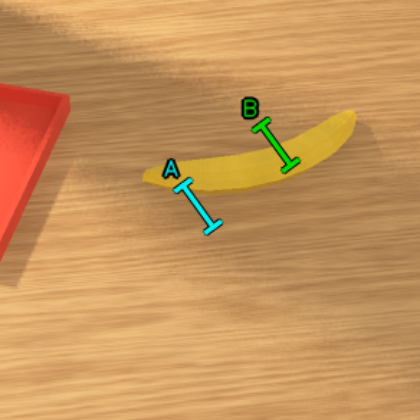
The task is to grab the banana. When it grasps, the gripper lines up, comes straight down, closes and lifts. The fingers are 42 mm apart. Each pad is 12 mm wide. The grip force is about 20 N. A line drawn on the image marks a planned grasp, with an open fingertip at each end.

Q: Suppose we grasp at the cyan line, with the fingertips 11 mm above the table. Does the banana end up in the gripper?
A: No
